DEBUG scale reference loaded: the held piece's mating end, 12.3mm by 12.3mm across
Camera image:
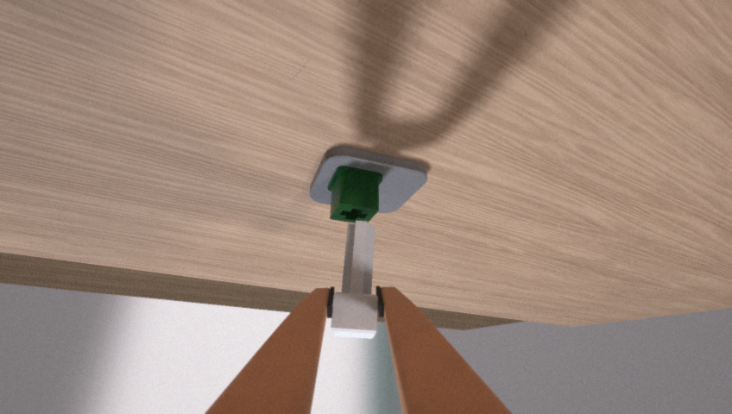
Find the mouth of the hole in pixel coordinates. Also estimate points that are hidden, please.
[353, 214]
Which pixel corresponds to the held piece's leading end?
[361, 226]
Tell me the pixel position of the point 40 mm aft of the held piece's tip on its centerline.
[354, 317]
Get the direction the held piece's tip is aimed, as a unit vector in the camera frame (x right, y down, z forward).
[0.06, -0.89, 0.45]
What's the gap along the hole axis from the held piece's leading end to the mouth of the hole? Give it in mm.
8.1 mm
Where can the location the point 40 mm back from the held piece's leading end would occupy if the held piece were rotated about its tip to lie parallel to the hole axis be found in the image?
[359, 318]
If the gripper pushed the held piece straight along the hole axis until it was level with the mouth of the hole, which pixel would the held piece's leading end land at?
[361, 210]
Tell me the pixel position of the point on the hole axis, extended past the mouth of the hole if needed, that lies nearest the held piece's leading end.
[353, 230]
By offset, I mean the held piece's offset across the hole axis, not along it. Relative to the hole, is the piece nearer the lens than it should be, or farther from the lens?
Nearer
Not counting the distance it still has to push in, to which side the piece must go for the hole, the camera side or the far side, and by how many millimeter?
To the far side, 5.0 mm.
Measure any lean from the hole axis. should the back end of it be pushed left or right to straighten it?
right
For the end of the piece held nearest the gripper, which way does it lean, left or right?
left
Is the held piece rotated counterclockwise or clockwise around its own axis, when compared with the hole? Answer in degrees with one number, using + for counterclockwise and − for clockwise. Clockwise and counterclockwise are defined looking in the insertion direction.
18
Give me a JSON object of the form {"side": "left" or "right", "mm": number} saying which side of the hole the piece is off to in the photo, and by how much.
{"side": "right", "mm": 3.6}
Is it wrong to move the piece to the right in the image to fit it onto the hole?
Yes
